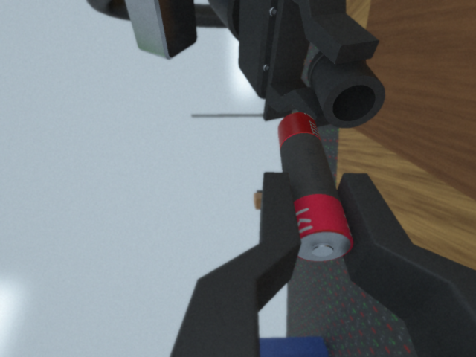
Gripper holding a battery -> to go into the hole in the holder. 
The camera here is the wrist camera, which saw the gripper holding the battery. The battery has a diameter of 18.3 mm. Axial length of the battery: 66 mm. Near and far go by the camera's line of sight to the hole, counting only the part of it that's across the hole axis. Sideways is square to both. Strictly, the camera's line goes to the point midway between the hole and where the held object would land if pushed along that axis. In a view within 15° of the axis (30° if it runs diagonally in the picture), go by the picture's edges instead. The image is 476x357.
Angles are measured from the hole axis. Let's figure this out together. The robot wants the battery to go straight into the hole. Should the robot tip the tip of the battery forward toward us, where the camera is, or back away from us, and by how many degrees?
Forward toward us, 3 degrees.
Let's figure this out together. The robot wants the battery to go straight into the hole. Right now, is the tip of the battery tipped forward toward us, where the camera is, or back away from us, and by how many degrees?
Back away from us, 3 degrees.
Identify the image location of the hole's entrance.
x=353, y=104
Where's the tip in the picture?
x=296, y=128
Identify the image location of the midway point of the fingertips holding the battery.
x=310, y=194
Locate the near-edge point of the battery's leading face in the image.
x=289, y=113
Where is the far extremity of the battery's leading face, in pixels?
x=302, y=142
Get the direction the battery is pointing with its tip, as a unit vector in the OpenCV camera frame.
[0.04, -0.69, 0.72]
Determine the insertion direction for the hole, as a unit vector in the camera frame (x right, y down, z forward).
[0.02, -0.72, 0.69]
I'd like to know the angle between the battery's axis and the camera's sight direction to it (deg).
34 degrees
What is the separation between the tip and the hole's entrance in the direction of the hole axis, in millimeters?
3.2 mm
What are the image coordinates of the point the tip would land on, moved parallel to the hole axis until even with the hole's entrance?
x=295, y=124
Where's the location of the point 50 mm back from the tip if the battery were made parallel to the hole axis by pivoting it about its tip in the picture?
x=315, y=212
